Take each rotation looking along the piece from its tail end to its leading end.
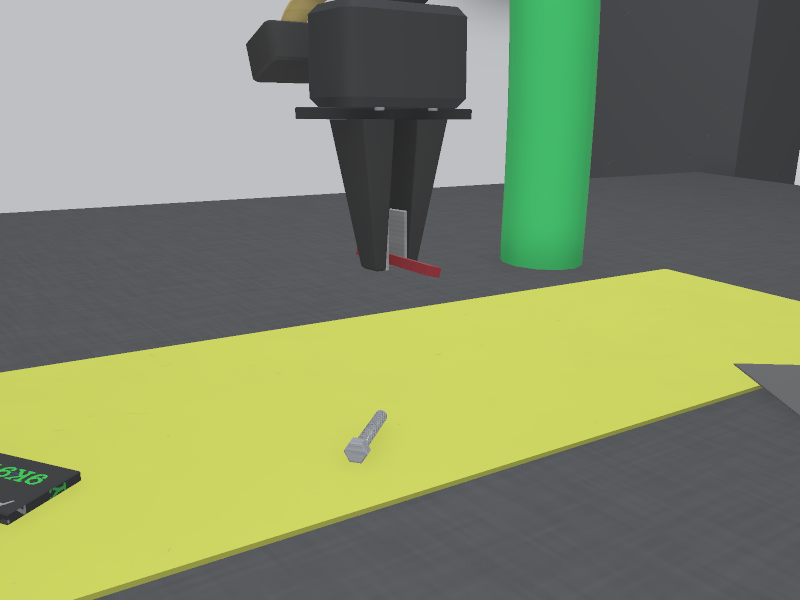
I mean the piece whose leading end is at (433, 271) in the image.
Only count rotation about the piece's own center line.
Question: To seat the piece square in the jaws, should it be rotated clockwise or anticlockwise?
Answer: Clockwise

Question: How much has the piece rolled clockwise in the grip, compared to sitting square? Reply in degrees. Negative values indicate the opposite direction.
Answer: -14.5
